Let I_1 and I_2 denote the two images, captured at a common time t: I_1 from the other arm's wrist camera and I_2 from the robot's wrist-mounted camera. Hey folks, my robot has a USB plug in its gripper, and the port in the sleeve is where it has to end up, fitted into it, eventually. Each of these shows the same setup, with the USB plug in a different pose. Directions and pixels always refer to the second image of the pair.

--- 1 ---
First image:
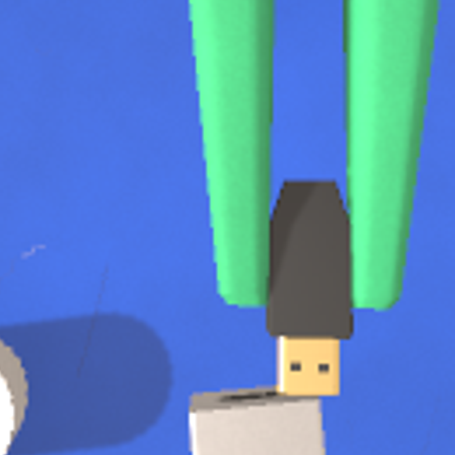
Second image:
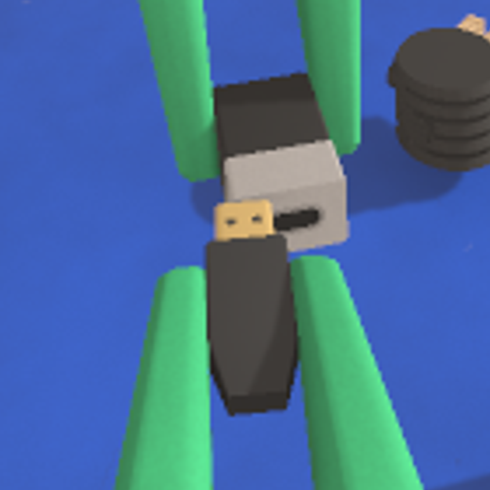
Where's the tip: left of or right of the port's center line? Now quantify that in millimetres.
Left, 6 mm
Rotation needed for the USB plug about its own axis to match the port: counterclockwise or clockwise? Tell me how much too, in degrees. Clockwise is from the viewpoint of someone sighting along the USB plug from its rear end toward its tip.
0.0°
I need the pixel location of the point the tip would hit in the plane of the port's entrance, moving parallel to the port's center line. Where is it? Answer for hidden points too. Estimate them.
[242, 204]
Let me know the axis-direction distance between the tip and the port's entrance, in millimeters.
1 mm

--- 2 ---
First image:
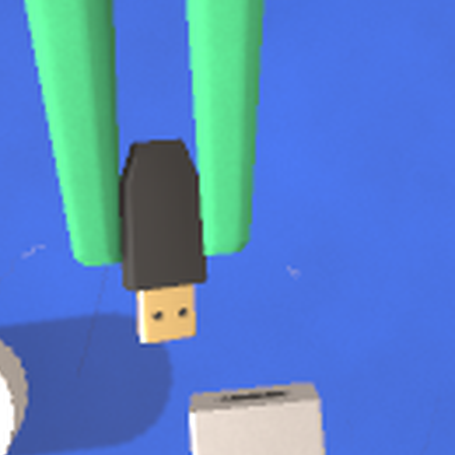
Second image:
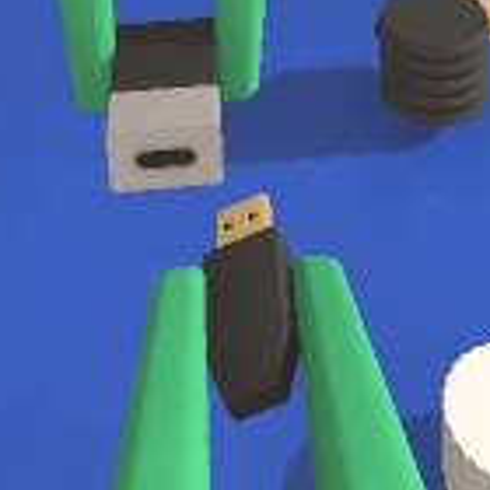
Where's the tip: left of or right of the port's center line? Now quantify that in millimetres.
Right, 11 mm
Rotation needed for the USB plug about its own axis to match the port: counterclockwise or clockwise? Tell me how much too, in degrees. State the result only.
Clockwise, 22.7°
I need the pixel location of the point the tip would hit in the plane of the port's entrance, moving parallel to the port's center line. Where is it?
[239, 163]
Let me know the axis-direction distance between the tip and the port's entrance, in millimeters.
8 mm
